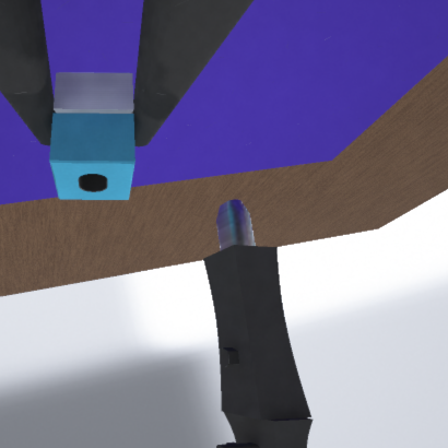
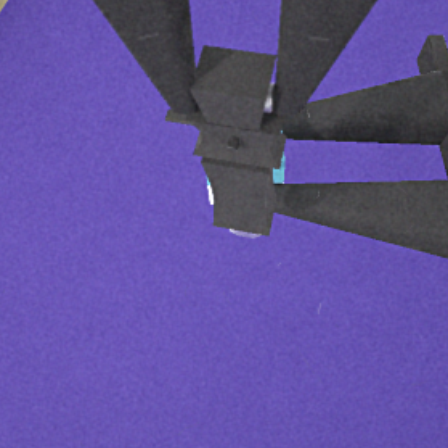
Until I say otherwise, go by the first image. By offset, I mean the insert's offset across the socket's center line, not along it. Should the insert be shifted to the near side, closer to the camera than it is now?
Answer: Yes
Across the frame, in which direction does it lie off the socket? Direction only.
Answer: right
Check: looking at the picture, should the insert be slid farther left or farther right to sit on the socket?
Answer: Farther left
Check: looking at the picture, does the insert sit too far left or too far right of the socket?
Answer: Too far right
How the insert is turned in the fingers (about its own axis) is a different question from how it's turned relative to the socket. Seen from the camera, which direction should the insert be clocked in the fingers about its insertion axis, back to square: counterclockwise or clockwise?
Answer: counterclockwise
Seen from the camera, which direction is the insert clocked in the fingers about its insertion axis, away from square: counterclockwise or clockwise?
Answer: clockwise
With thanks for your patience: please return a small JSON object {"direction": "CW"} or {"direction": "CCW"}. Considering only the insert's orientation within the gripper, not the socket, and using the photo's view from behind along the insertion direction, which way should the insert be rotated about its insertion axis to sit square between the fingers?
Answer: {"direction": "CCW"}
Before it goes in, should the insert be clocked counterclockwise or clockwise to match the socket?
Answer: counterclockwise
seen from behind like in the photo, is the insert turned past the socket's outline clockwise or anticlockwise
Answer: clockwise
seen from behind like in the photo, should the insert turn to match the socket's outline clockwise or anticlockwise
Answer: anticlockwise
